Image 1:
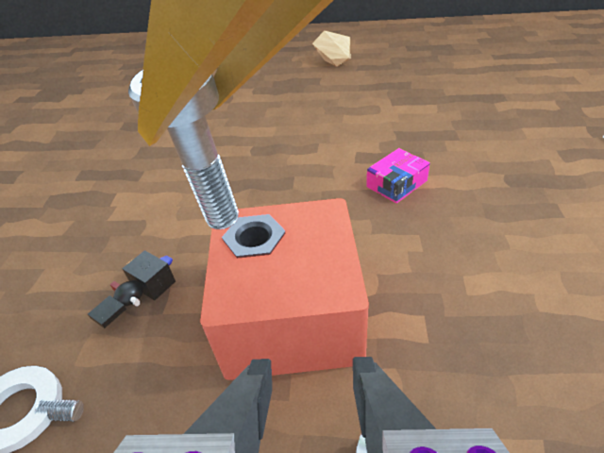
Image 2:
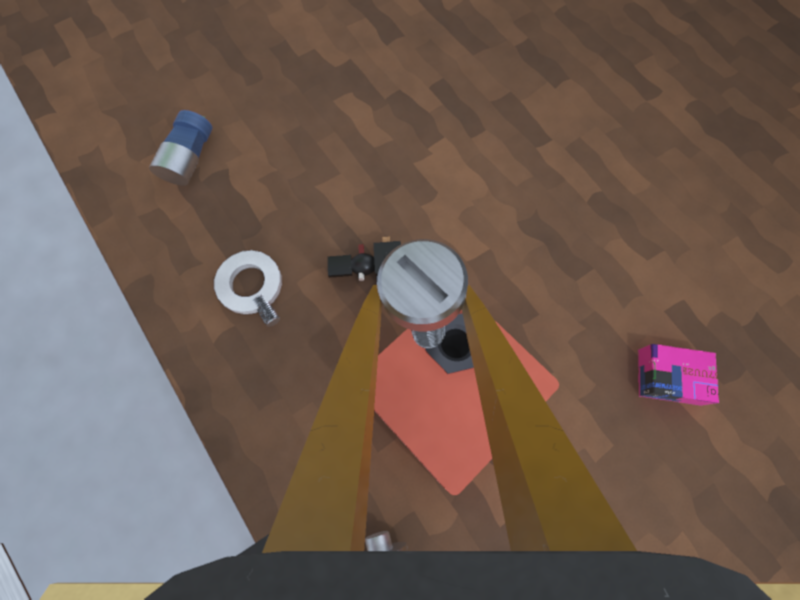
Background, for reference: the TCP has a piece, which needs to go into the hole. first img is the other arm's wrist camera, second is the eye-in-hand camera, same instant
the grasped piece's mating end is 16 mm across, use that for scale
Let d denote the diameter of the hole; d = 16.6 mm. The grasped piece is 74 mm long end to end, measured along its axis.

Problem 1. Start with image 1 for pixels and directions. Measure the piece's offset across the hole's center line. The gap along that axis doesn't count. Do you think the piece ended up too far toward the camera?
Yes
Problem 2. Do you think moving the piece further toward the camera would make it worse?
Yes
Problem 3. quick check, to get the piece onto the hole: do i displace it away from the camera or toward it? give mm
away from the camera, 10 mm
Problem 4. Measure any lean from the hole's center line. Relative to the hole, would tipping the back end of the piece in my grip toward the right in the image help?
Yes
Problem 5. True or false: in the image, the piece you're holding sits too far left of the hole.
True
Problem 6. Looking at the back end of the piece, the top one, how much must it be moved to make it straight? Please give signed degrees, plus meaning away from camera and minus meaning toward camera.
+3°
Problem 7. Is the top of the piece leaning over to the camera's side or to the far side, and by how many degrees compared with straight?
To the camera's side, 3 degrees.
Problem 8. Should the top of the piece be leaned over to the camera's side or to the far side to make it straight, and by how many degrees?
To the far side, 3 degrees.
